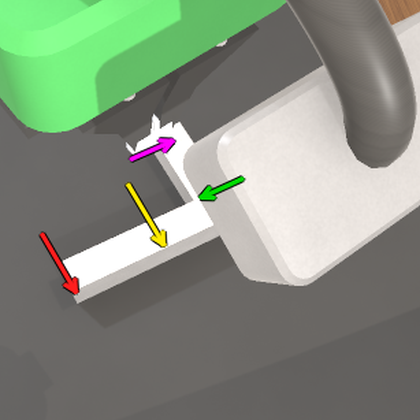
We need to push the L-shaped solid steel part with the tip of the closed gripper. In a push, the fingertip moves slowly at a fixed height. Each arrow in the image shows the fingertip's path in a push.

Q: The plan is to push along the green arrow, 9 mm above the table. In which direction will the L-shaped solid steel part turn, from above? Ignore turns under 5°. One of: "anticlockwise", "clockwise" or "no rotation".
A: no rotation
